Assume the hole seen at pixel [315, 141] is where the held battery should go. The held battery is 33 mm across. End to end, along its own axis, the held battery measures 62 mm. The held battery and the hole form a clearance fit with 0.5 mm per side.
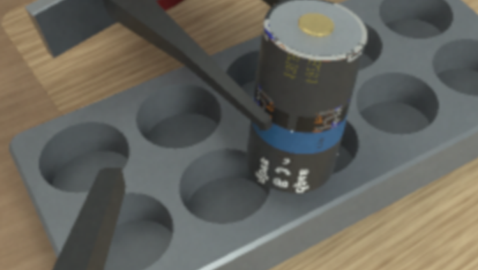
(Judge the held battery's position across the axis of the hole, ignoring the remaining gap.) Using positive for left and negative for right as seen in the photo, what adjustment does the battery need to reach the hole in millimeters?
-9.5 mm

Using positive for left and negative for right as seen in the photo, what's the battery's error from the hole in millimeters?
+9.5 mm

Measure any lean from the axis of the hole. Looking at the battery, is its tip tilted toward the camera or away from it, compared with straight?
toward

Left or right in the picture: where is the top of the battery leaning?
Right

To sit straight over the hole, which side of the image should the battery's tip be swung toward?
Right

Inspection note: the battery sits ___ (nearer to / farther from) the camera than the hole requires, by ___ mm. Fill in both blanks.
Nearer to, 13.8 mm

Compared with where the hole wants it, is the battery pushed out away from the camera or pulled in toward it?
Pulled in

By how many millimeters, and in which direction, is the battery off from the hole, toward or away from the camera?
13.8 mm toward the camera
